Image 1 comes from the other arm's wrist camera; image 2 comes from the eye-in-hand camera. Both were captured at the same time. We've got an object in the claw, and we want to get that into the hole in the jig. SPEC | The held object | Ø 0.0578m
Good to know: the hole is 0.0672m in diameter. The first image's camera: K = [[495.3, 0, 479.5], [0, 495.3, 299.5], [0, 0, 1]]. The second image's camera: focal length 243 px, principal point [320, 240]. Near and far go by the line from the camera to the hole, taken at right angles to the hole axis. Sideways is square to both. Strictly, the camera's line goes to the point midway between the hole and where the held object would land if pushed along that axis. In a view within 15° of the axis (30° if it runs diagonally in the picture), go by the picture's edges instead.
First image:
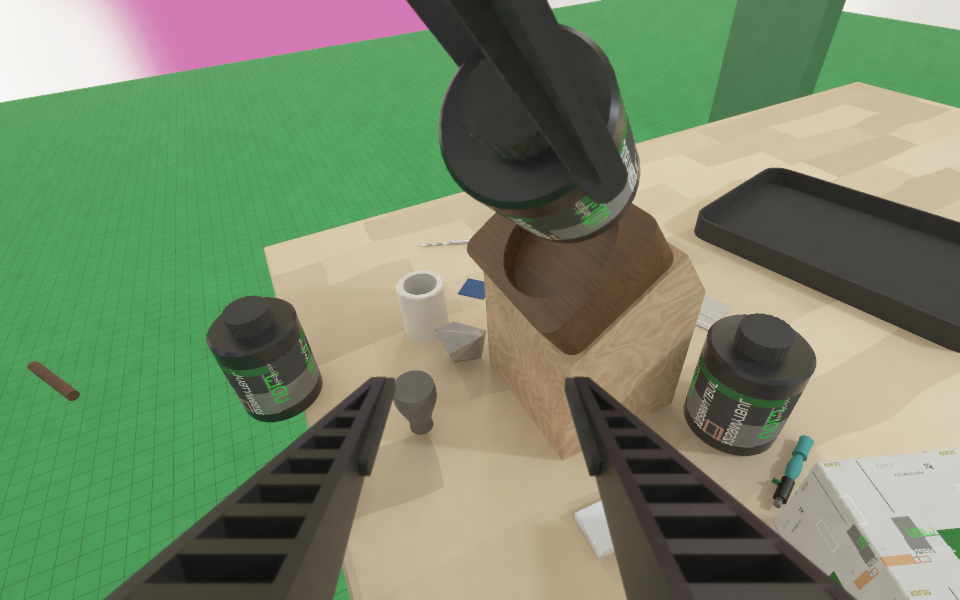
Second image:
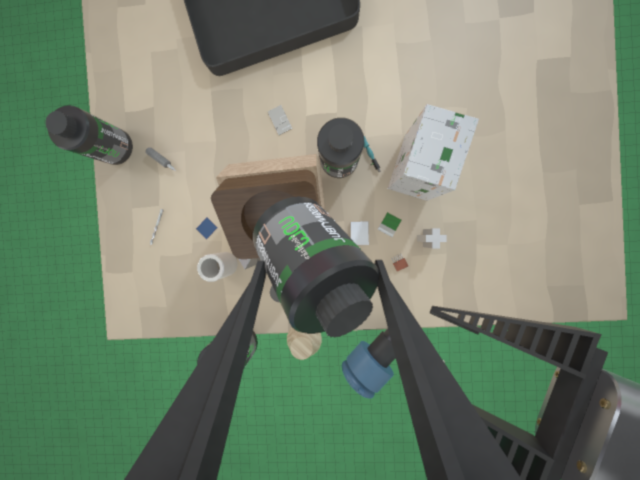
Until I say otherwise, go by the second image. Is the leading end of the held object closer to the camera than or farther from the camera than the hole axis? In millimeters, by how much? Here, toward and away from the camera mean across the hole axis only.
closer, 26 mm
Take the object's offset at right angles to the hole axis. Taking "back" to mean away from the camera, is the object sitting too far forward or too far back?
too far forward
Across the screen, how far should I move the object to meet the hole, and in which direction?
13 mm to the left
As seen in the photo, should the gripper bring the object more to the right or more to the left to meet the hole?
It should bring it more to the left.
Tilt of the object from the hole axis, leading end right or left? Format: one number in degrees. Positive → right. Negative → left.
-27
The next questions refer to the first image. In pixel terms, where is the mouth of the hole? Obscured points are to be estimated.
[557, 241]
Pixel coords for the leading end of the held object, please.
[571, 178]
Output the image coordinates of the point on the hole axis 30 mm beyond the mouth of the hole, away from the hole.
[530, 209]
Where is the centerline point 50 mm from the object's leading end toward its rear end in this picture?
[539, 138]
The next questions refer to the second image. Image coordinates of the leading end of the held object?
[290, 229]
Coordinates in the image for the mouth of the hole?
[276, 223]
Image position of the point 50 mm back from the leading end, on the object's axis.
[321, 275]
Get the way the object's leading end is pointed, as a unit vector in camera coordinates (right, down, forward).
[-0.46, -0.59, 0.67]
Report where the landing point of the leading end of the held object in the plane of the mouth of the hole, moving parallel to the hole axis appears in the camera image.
[295, 202]
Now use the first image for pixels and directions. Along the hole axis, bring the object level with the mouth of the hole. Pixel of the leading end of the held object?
[609, 234]
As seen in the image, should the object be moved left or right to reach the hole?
Left
